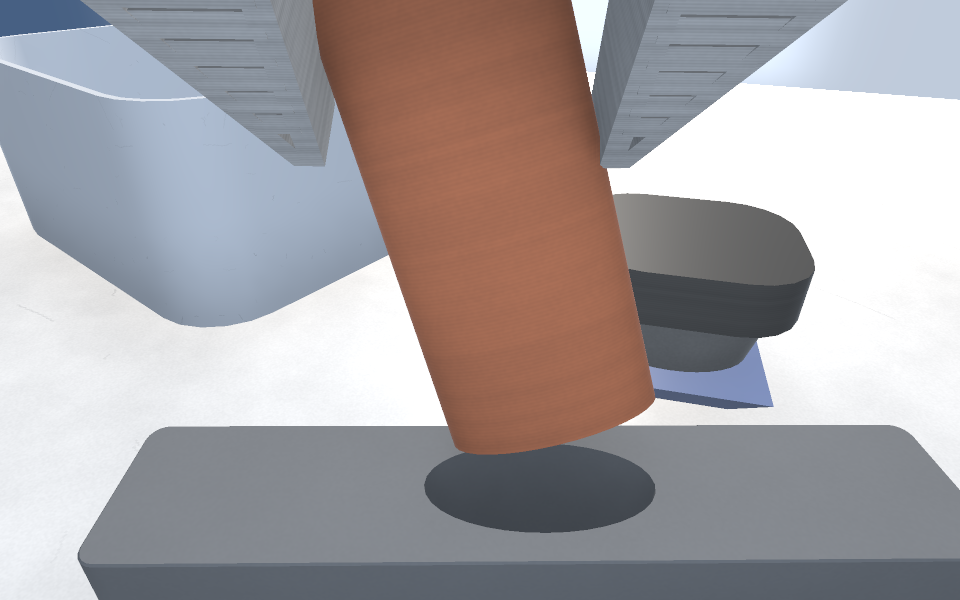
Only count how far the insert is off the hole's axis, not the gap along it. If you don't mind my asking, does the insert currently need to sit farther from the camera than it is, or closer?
closer
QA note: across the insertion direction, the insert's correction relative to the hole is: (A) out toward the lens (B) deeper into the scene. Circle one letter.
A
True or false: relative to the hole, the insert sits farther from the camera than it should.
True
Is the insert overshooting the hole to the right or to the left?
right
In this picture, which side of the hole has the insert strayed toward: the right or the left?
It has strayed toward the right.
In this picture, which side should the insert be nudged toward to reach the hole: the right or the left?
It should be nudged toward the left.
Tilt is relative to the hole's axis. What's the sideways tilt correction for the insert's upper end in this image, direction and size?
Right, 19°
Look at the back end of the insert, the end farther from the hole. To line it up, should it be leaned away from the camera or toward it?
Toward it
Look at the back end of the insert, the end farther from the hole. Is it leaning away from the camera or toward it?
Away
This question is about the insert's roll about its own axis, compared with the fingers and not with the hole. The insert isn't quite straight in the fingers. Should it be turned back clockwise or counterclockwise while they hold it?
It should be turned back counterclockwise, 2 degrees.
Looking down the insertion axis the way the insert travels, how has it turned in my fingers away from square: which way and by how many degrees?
Clockwise, 2 degrees
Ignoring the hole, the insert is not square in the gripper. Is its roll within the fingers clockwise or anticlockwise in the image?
Clockwise
